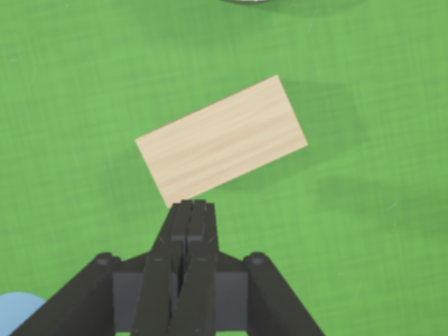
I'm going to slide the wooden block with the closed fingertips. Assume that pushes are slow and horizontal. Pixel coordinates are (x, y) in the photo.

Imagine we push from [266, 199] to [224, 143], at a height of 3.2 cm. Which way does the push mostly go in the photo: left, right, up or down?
up

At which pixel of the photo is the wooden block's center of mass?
[221, 136]

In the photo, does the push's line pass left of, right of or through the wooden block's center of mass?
Through it

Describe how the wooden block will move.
It slides along with almost no turn.
